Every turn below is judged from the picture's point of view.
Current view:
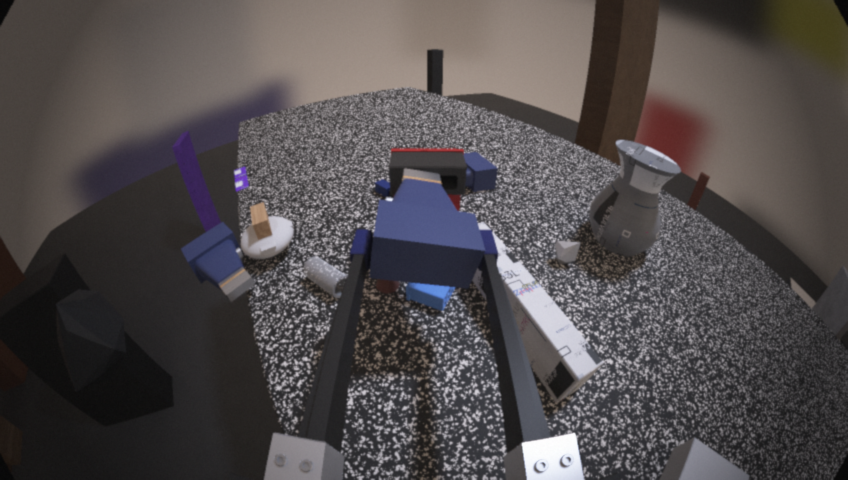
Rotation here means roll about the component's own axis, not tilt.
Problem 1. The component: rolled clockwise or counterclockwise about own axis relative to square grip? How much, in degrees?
11 degrees clockwise
